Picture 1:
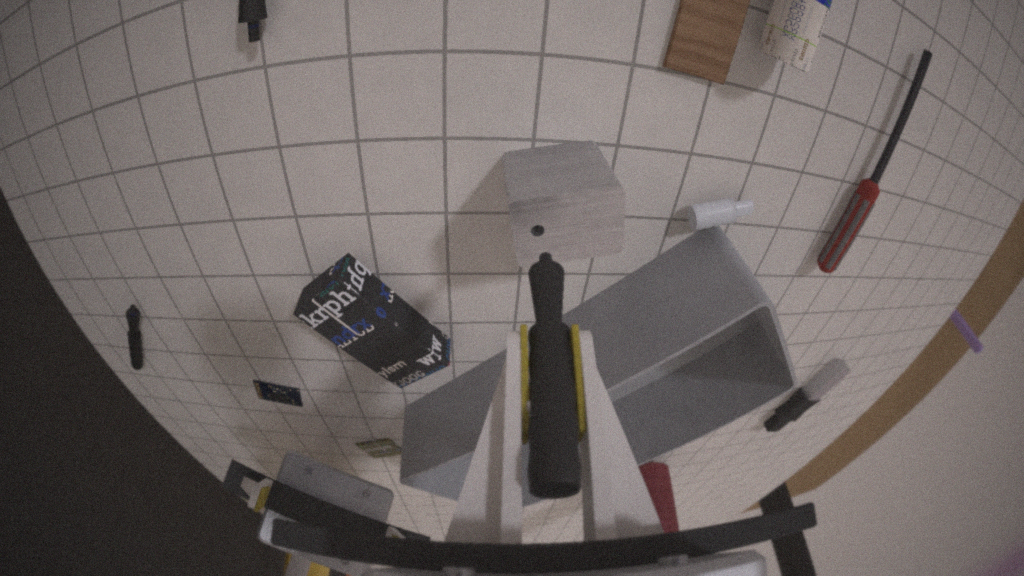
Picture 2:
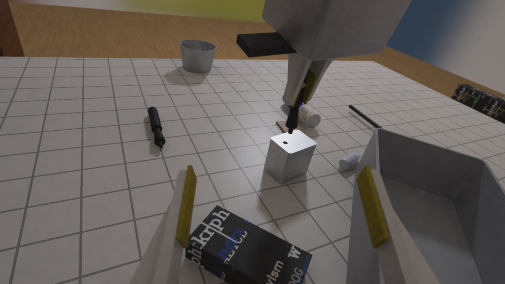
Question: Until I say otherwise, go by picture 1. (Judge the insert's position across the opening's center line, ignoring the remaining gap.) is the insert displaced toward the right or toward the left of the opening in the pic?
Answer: toward the right
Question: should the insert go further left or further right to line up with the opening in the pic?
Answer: further left
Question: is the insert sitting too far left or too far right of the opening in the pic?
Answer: too far right
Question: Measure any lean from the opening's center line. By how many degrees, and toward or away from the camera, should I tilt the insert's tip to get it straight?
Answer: 2 degrees, toward the camera.
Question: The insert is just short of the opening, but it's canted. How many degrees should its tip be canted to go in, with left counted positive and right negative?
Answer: +6°
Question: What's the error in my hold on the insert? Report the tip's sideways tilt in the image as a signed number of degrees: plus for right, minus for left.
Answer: 6°
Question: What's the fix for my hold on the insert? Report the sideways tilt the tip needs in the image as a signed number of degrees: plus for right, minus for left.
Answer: -6°
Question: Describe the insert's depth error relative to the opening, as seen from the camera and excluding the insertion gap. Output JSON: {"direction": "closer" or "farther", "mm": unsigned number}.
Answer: {"direction": "farther", "mm": 2}
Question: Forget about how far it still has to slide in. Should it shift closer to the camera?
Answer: Yes
